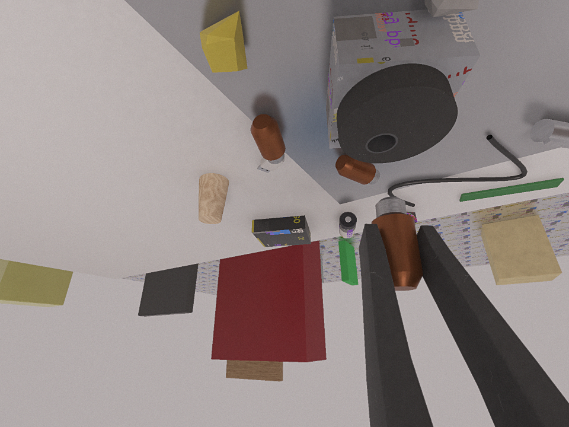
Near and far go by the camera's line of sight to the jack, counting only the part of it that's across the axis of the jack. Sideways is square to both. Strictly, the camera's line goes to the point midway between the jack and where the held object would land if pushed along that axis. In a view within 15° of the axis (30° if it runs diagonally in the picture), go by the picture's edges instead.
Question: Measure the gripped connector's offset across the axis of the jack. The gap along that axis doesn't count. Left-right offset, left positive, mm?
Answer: 1.4 mm
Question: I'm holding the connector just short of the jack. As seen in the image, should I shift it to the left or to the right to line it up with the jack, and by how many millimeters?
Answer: To the right, 1.4 mm
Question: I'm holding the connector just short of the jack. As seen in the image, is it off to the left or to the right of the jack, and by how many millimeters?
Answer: To the left, 1.4 mm
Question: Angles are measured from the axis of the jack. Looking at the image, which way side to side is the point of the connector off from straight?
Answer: Right
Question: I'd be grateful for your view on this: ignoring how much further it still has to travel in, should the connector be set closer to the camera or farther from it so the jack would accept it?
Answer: closer
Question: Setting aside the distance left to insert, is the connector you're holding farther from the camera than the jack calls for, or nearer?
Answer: Farther
